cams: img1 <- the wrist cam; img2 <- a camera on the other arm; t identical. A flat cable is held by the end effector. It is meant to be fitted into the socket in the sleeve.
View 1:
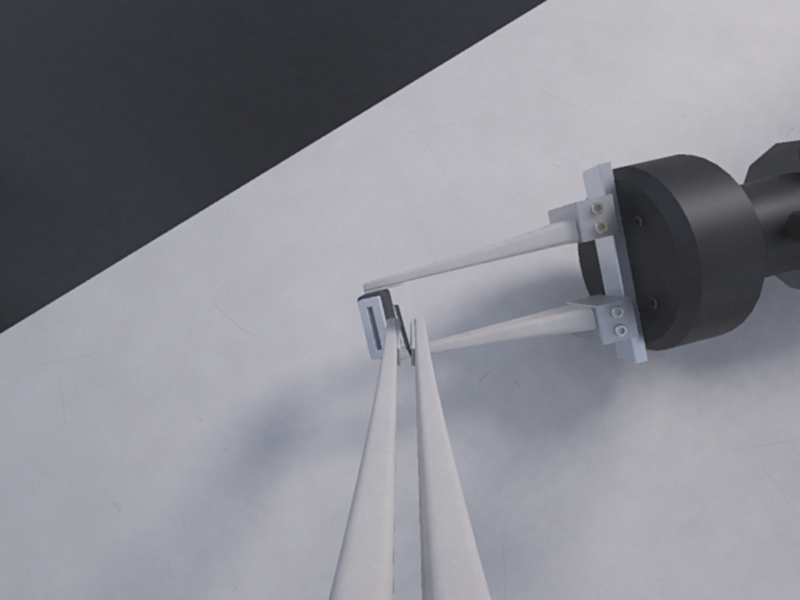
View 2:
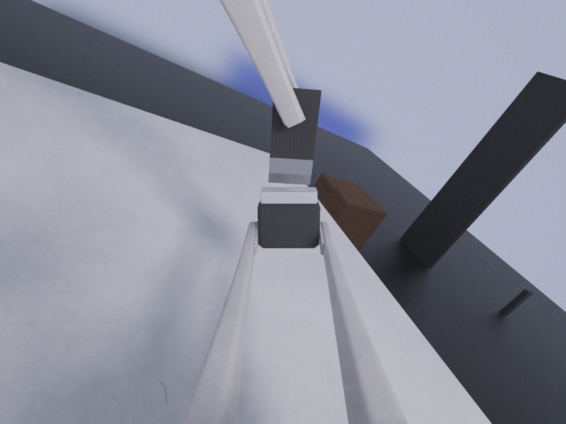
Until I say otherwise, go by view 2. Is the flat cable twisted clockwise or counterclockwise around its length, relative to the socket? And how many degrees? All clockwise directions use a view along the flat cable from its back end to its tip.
counterclockwise, 2 degrees
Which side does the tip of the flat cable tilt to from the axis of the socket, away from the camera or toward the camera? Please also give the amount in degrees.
away, 9 degrees
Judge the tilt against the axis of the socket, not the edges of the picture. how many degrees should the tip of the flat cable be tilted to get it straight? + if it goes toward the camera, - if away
+9°
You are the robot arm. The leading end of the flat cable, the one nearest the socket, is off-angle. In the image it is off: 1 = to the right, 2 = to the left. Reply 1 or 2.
2
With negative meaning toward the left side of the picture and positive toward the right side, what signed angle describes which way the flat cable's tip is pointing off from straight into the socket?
-5°
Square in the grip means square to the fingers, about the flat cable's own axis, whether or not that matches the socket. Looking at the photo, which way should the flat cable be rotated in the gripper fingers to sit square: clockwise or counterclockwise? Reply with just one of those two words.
clockwise
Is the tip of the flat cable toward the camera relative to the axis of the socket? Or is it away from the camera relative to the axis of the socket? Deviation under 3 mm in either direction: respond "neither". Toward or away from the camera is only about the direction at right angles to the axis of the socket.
toward
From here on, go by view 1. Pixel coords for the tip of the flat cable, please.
(400, 325)
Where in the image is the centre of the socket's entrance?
(374, 328)
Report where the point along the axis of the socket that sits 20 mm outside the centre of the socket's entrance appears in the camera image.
(364, 338)
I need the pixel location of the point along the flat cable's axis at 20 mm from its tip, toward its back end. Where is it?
(402, 328)
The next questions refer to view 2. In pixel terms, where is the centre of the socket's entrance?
(288, 189)
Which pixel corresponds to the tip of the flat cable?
(289, 183)
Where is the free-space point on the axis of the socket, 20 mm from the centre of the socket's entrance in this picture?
(289, 141)
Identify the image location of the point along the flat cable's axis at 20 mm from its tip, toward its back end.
(293, 132)
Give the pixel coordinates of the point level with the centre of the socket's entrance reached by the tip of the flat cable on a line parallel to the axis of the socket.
(289, 196)
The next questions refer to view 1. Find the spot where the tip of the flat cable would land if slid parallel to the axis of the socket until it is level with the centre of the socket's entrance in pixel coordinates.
(402, 323)
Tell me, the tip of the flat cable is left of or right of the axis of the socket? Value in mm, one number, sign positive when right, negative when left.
10.9
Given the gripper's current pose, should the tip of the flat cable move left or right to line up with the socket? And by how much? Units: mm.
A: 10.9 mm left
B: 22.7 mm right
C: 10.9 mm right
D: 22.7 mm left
A
